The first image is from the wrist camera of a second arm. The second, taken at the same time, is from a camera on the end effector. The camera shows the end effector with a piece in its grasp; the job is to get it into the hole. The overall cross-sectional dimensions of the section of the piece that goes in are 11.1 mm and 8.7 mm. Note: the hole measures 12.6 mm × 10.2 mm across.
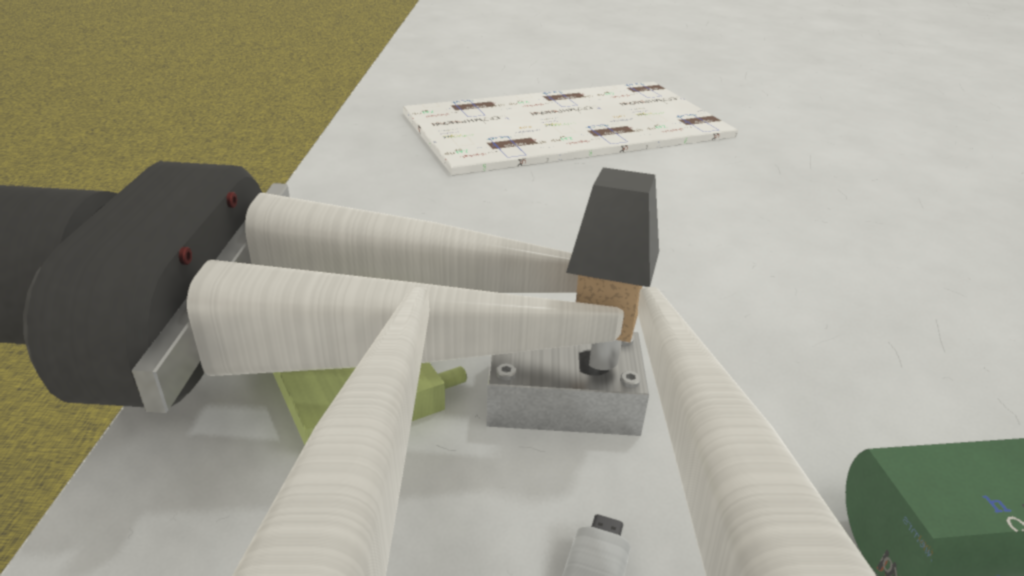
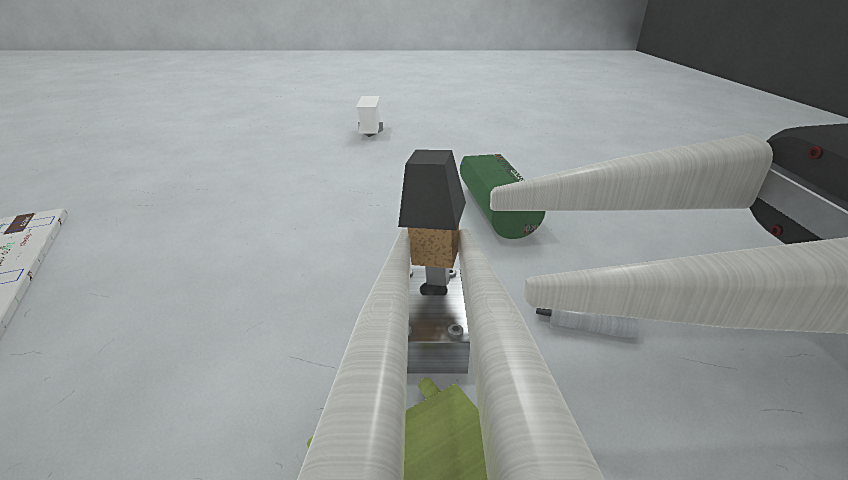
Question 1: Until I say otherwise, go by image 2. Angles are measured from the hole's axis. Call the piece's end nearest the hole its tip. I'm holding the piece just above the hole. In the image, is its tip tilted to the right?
Yes
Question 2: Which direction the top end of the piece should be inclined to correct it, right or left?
It should be inclined to the right.
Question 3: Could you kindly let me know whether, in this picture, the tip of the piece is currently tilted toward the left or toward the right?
The tip is tilted toward the right.
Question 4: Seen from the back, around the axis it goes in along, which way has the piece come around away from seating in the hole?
Clockwise
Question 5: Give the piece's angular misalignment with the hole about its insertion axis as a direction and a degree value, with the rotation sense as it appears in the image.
clockwise 14 deg
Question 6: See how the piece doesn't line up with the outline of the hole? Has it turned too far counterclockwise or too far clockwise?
clockwise
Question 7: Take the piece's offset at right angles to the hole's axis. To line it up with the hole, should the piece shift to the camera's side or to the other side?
the camera's side
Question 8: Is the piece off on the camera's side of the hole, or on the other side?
the other side
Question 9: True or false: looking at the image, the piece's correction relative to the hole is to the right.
False
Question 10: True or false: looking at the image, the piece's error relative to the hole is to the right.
True
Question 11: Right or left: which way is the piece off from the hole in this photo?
It's off to the right.
